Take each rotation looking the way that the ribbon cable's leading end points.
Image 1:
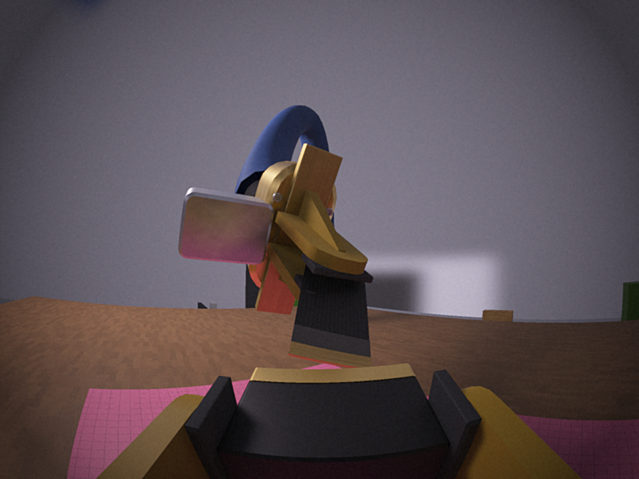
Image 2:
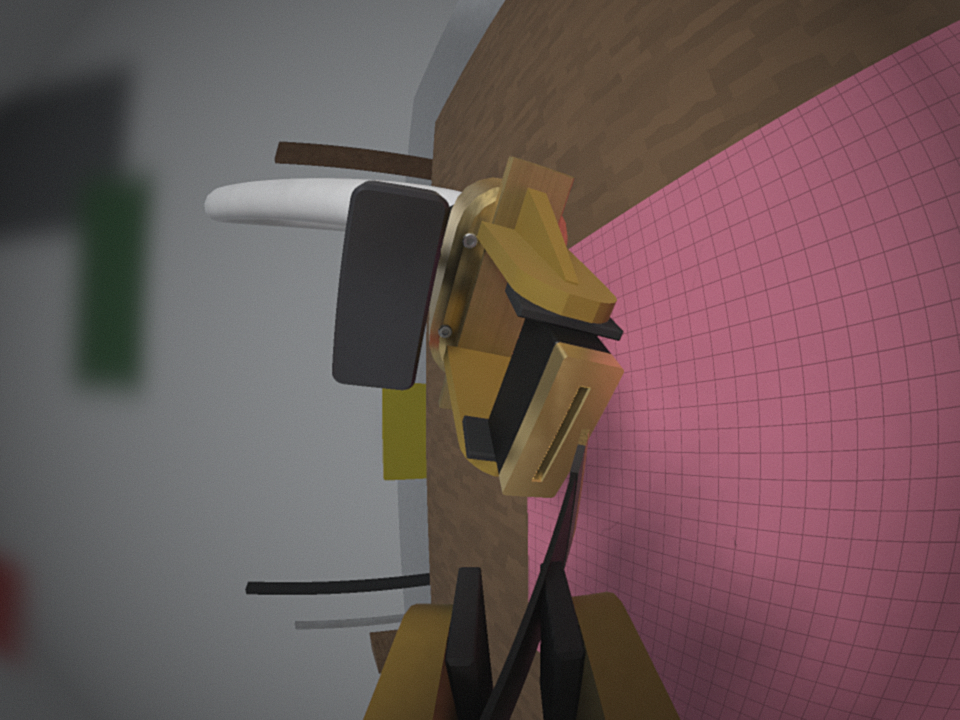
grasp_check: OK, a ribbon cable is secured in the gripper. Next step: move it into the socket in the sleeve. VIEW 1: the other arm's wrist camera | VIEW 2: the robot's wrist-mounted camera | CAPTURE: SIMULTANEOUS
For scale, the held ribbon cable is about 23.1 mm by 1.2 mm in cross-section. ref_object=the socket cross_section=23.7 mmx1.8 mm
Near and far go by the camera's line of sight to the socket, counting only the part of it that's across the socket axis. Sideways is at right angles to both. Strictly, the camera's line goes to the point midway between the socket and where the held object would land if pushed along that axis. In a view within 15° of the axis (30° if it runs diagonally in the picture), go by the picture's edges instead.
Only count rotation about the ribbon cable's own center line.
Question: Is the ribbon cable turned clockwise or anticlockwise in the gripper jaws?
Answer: clockwise
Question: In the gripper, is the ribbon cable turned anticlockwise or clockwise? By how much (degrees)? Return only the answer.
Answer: 2 deg clockwise
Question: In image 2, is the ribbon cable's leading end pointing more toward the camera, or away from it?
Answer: away
